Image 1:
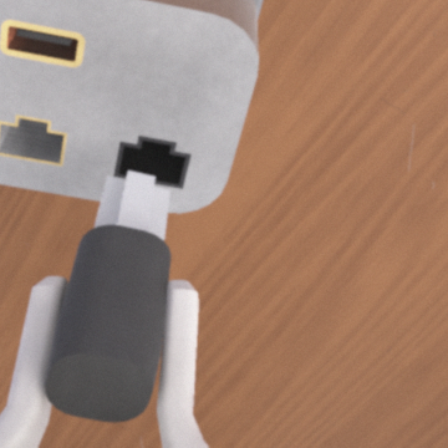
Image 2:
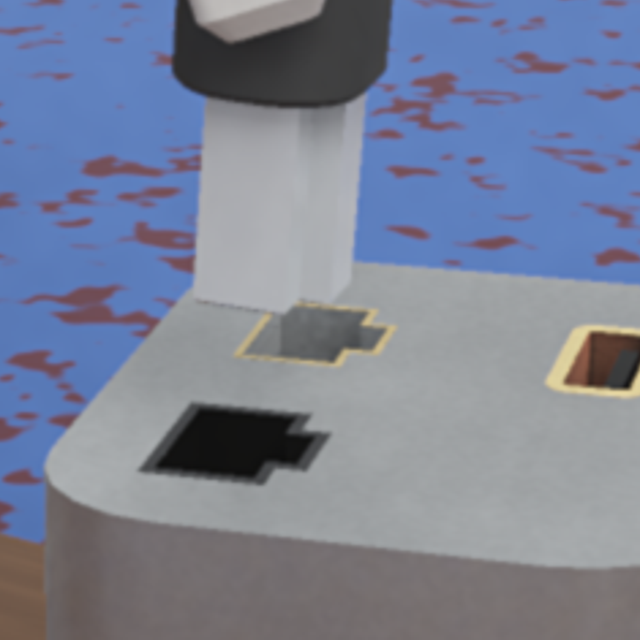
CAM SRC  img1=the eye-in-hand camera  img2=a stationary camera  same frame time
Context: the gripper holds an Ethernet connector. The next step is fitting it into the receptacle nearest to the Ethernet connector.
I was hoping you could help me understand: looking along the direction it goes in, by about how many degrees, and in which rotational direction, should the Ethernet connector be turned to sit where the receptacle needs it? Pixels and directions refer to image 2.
3.5° counterclockwise
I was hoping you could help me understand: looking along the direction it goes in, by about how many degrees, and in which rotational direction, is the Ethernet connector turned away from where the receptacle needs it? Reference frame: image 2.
3.5° clockwise
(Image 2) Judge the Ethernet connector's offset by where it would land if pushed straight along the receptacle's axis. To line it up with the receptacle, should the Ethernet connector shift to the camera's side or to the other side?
the camera's side
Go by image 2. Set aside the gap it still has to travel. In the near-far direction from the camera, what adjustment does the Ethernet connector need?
Move it nearer the camera.
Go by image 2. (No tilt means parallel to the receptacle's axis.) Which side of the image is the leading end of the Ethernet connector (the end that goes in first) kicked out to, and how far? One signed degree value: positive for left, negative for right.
2.9°
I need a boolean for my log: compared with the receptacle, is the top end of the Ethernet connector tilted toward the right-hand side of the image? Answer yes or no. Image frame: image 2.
yes
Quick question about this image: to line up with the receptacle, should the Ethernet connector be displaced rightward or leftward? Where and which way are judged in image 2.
It should be displaced leftward.
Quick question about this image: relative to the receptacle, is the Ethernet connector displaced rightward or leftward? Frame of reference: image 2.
It's displaced rightward.
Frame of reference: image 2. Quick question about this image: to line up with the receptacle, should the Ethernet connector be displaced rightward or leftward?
It should be displaced leftward.
